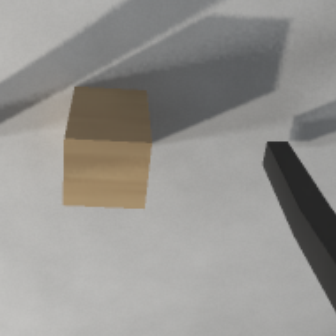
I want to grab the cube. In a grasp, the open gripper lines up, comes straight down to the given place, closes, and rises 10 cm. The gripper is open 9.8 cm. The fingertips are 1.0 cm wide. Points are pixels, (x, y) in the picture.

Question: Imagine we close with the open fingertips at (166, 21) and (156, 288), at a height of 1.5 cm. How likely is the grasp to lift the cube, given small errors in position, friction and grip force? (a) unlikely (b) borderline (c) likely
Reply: a
